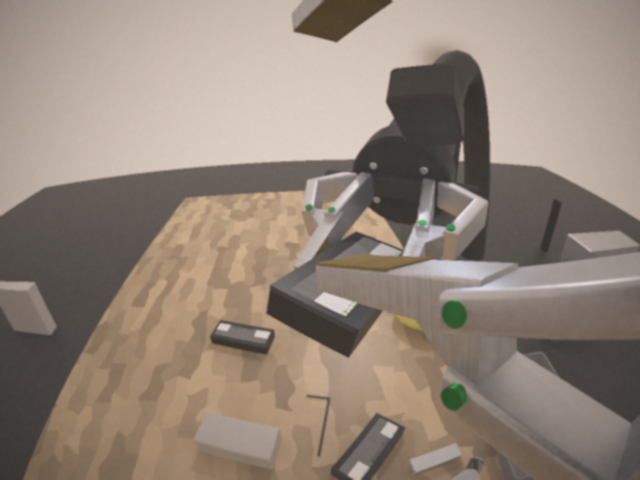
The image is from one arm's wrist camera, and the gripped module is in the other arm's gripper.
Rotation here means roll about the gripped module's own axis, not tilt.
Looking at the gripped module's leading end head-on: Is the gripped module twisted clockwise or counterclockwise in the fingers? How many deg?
12° clockwise
